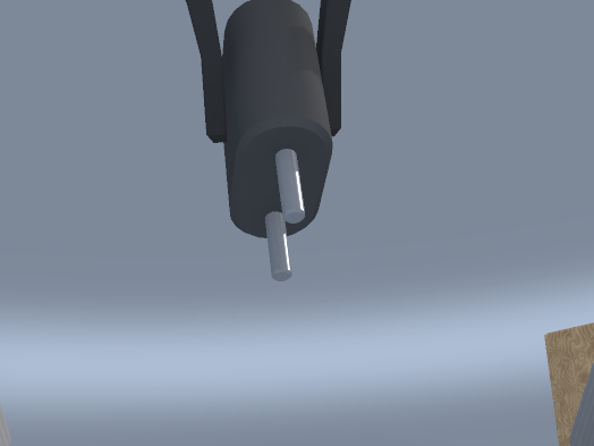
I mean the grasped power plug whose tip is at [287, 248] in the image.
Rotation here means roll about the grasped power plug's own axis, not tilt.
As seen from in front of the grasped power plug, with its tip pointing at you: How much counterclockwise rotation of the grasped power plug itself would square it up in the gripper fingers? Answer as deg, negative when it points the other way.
6
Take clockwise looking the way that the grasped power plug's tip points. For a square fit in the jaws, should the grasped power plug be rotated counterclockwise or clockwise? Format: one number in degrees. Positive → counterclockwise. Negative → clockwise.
-6
